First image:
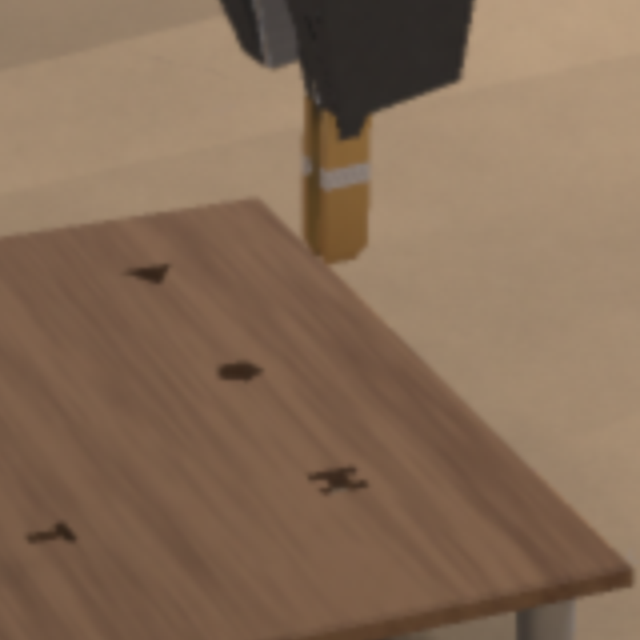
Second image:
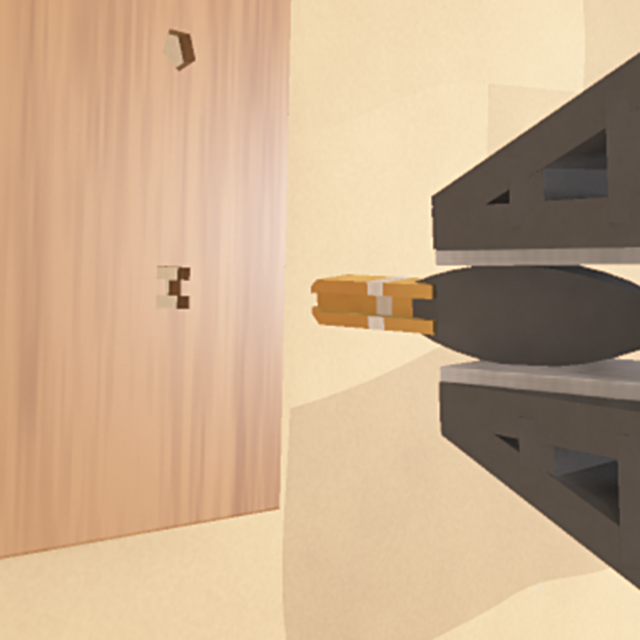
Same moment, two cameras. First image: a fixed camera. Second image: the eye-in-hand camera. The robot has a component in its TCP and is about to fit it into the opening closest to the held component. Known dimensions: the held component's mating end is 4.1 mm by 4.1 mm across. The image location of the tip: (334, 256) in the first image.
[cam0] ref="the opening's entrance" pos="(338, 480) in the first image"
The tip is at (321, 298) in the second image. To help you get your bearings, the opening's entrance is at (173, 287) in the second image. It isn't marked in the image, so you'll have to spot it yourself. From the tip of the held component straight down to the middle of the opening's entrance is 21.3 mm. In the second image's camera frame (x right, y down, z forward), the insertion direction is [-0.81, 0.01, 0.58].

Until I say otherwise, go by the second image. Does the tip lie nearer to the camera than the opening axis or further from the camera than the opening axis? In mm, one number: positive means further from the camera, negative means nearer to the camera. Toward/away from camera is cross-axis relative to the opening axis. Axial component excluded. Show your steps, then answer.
The second image: tip at (321, 298), opening at (173, 287)
The first image: tip at (334, 256), opening at (338, 480)
Let g be the gap along the axis, d the offset away from the second image's camera, and s the offset downward in the second image
s ≈ 1.0 mm
In the second image it looks 13.1 mm out along the axis: 0.64 g + 0.76 d = 13.1
In the first image it looks -0.4 mm across the axis (right is positive): 0.92 d + 0.38 s = -0.4
Solving: g = 21.5 mm, d = -0.8 mm
Final answer: -0.8
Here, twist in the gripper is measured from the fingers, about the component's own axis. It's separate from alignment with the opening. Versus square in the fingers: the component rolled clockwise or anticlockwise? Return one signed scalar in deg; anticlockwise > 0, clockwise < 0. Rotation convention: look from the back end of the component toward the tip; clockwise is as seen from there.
3
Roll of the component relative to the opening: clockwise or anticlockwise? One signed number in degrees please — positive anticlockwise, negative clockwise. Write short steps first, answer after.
Across its tip, its midline runs from (320, 284) to (321, 312)
Matched to the opening, that would run from (322, 284) to (320, 312)
So it's rolled about 8° anticlockwise
Final answer: 8
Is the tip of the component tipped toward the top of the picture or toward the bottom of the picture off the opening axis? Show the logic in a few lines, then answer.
Tip at (321, 298)
30 mm back along its center line: (612, 318)
If it were straight, that would be at (612, 299)
The difference has a component of 18.2 px toward the bottom of the picture
At about 13.14 px/mm, that's 18.2 / 13.14 = 1.4 mm
Its back end leans asin(1.4 / 30) = 3° that way, so its tip points toward the top of the picture
Final answer: Up
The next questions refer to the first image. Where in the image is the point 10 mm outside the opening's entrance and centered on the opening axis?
(338, 373)
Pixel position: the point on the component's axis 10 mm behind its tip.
(336, 147)
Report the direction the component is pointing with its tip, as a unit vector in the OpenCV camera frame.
[-0.06, 0.95, 0.31]
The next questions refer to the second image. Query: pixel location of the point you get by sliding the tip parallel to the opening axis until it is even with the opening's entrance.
(166, 297)
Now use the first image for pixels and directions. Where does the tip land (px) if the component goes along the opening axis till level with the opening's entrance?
(333, 487)
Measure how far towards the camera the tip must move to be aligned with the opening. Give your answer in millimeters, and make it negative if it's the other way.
-1.2
